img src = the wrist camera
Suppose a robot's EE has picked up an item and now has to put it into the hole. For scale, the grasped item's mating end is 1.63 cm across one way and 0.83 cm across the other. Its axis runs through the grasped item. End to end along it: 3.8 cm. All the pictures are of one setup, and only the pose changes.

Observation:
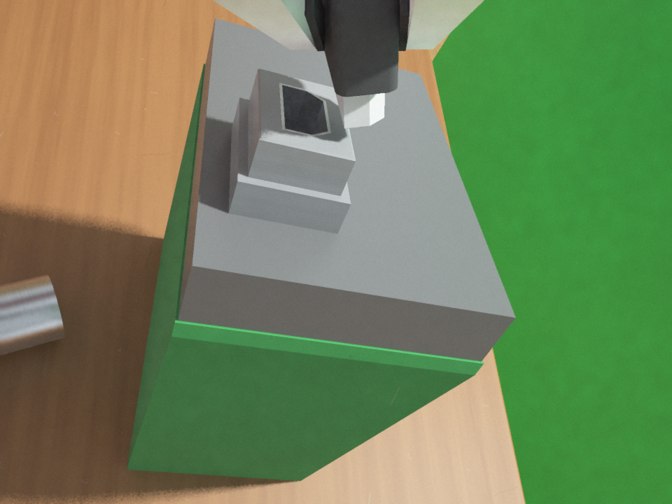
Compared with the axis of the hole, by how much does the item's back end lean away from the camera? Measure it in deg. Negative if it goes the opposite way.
-6
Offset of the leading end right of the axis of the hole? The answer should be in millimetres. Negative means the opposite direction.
10.1
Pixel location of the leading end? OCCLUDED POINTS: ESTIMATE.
[359, 105]
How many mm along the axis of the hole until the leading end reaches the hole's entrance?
5.3 mm

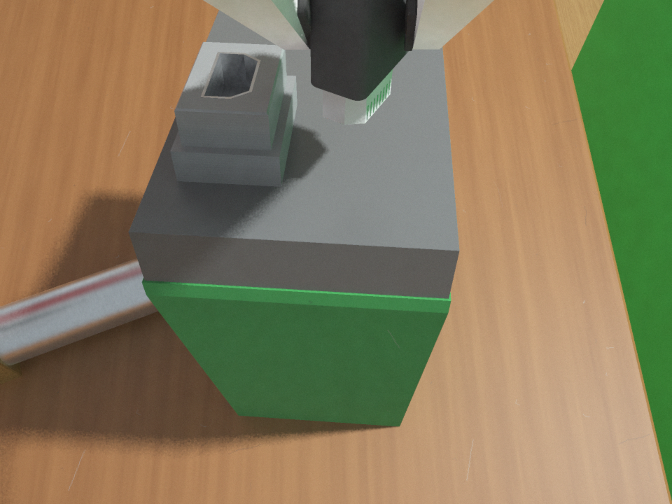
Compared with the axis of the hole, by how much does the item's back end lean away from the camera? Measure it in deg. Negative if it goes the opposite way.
-1
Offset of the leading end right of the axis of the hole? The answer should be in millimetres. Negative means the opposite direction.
26.5
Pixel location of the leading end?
[359, 103]
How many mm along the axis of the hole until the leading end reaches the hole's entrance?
0.9 mm

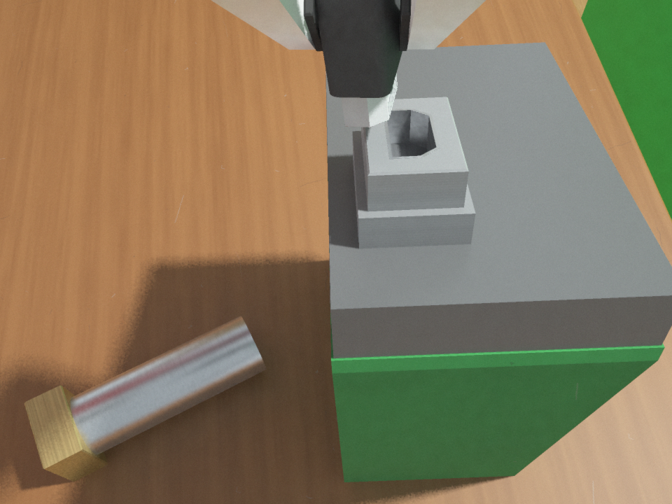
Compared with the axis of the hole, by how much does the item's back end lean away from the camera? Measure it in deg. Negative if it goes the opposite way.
-3
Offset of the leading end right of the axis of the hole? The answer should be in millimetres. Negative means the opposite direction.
-7.9
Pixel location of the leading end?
[373, 104]
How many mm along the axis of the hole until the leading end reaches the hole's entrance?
5.6 mm

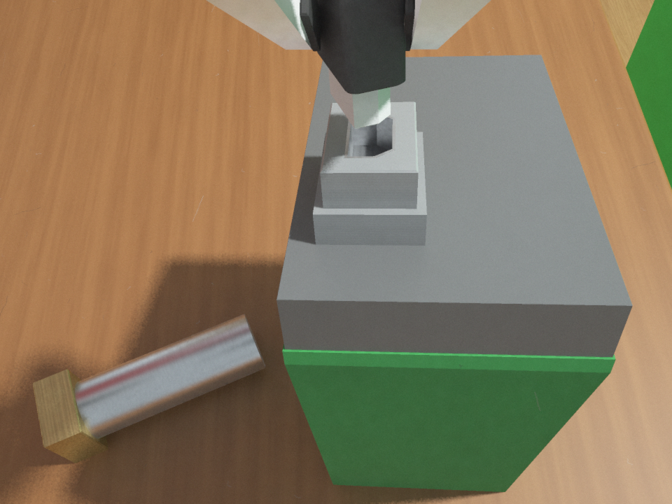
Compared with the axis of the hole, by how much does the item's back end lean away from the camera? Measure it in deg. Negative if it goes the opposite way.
2
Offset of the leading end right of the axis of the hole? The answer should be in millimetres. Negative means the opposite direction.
-1.9
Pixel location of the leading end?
[361, 107]
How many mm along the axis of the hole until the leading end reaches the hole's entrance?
7.8 mm

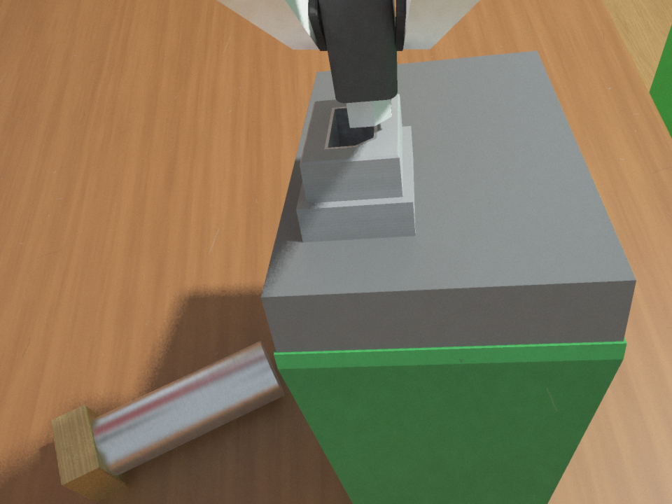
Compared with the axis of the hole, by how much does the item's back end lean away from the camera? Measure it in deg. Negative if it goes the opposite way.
-14
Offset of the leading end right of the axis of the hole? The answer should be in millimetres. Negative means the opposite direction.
4.4
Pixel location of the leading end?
[371, 100]
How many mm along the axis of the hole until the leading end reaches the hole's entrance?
4.2 mm

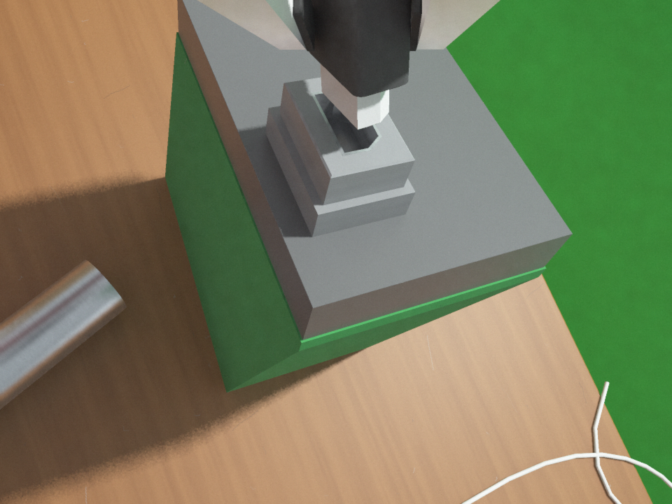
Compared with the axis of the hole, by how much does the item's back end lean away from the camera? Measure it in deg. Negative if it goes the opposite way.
11
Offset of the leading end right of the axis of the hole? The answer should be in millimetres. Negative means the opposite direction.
1.0
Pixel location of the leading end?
[357, 105]
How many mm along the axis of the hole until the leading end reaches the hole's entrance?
6.1 mm

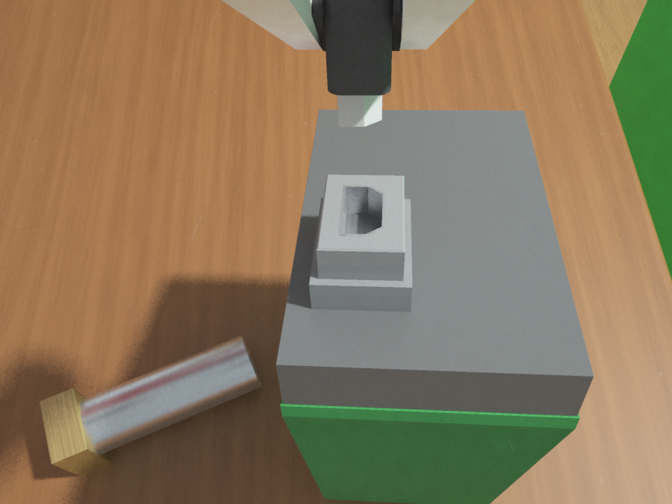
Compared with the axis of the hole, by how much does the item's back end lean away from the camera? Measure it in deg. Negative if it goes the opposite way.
0
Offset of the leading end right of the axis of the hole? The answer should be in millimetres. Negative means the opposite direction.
0.0
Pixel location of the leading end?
[361, 105]
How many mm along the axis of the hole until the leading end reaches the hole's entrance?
27.7 mm

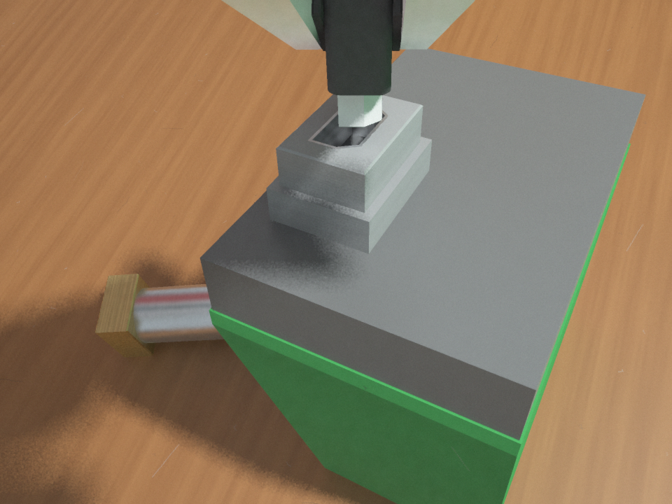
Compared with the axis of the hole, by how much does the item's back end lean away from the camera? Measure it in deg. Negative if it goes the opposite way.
-1
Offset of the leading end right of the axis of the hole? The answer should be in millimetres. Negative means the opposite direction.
1.9
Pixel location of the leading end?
[361, 105]
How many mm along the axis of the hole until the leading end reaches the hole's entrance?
2.4 mm
